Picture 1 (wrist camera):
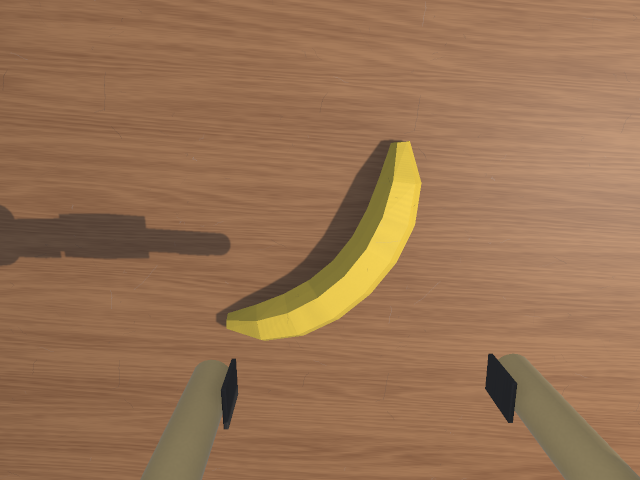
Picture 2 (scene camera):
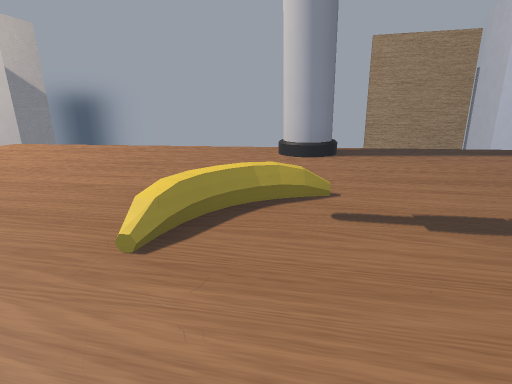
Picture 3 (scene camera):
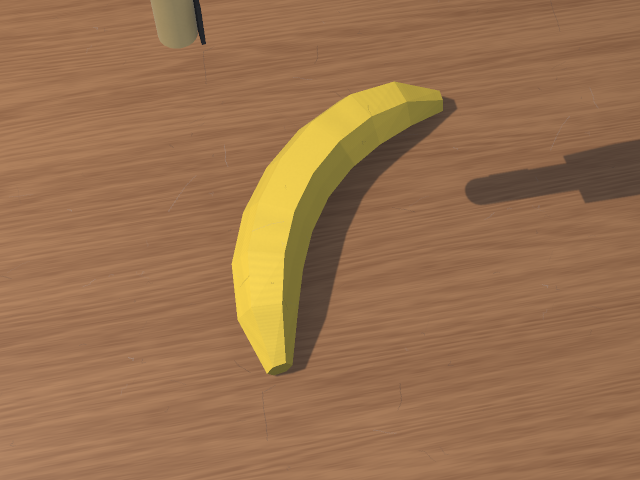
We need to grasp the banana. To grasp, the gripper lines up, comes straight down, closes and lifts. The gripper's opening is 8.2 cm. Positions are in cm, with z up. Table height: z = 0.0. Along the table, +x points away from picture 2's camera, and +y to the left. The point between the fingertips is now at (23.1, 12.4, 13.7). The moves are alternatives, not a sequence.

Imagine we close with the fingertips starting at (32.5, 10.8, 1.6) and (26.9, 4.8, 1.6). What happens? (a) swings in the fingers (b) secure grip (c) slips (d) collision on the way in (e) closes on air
e

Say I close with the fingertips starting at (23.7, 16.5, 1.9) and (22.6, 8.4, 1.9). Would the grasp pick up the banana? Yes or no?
No

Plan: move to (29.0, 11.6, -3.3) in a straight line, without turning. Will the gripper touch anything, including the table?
Yes.

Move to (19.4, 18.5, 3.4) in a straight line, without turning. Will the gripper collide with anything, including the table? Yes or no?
No

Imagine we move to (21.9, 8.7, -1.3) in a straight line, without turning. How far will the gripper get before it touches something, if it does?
About 11.3 cm
